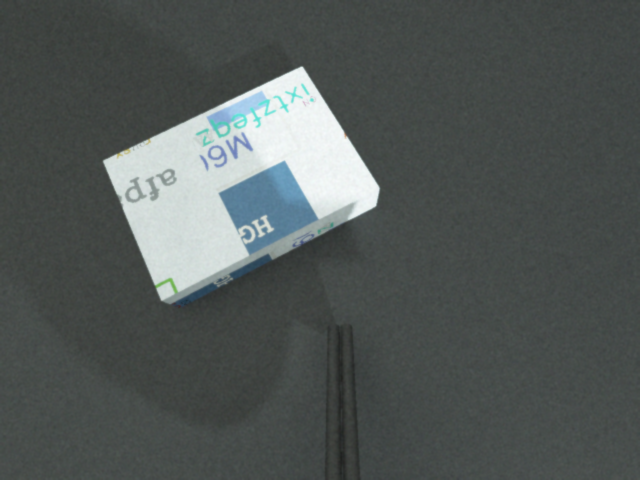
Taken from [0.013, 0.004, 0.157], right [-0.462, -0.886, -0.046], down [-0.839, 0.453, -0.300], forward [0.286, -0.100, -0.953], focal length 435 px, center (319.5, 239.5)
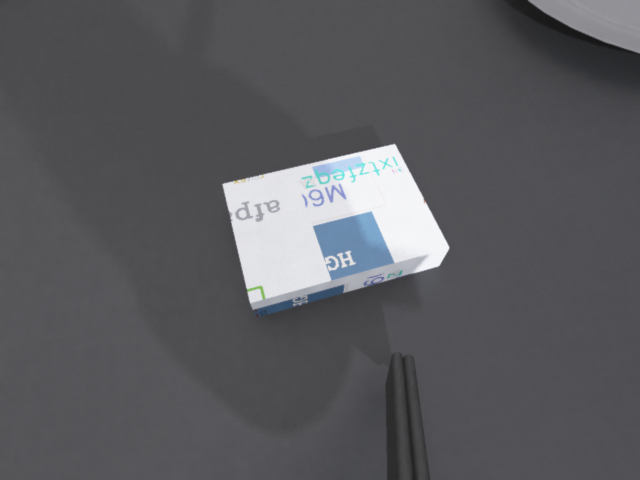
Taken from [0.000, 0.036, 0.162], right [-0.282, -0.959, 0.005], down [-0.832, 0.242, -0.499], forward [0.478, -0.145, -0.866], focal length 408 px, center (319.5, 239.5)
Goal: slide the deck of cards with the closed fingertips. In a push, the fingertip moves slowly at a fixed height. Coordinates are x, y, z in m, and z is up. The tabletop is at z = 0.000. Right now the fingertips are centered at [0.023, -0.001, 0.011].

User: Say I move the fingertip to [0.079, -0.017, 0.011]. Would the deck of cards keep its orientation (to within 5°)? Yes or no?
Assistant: No
